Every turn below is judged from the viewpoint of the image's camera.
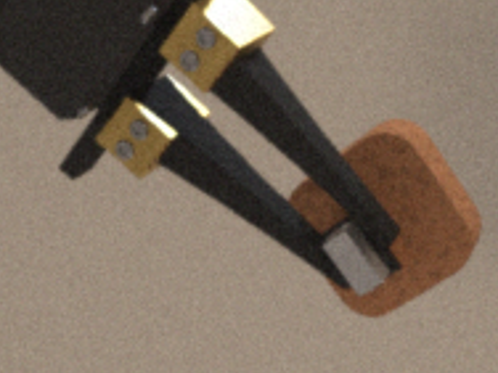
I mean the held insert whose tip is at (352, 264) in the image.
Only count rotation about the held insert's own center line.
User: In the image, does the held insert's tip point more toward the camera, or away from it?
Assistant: Toward
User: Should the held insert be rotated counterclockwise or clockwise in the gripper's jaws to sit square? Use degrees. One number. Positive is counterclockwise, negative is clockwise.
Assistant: 12.3
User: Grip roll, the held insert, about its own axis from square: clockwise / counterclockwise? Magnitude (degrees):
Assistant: Clockwise, 12.3°
